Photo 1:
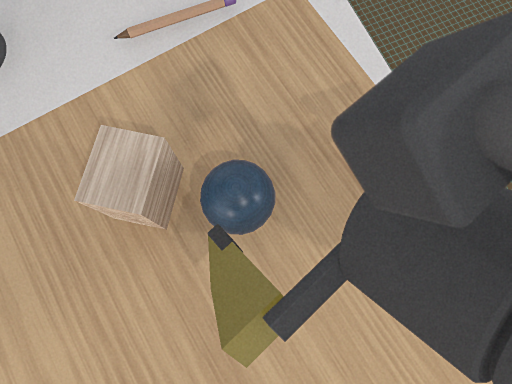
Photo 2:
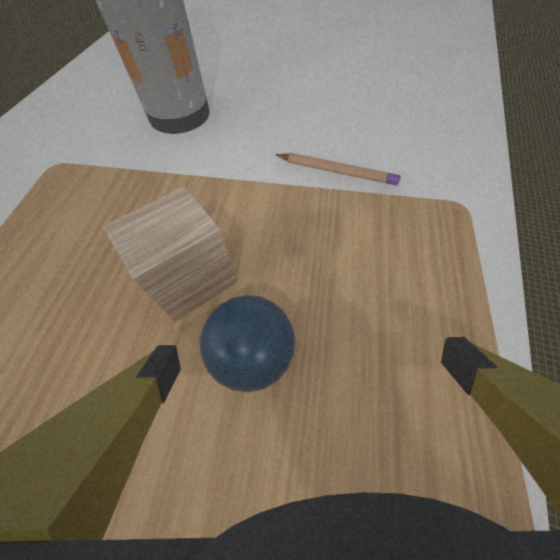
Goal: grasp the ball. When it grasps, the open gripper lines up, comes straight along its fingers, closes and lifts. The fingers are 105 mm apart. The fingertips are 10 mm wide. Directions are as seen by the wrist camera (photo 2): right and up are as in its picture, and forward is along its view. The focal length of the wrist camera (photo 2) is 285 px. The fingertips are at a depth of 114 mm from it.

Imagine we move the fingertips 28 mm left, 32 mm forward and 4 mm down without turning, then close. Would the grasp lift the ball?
Yes
